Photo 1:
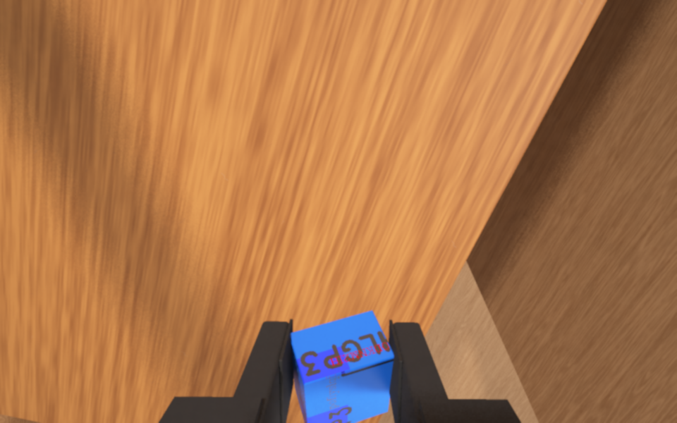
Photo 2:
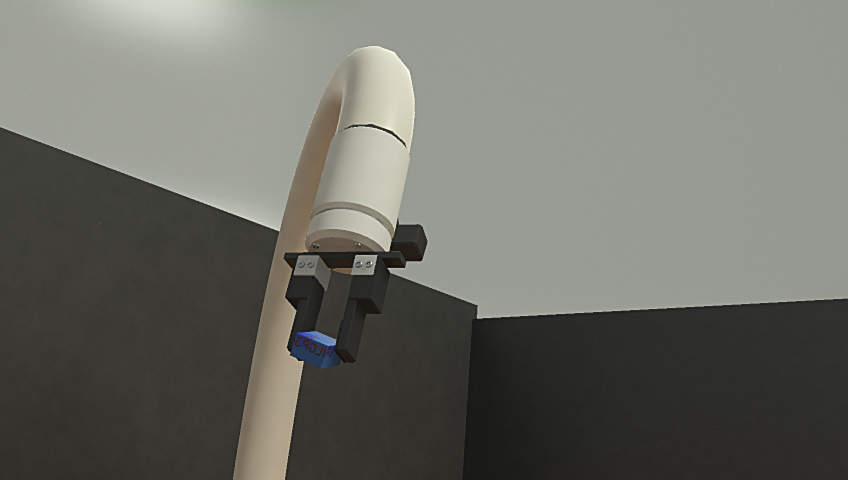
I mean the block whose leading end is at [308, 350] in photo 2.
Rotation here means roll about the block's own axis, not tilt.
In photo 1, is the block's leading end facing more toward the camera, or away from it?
away
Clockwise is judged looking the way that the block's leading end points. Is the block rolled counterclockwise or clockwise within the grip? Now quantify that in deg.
counterclockwise, 19°
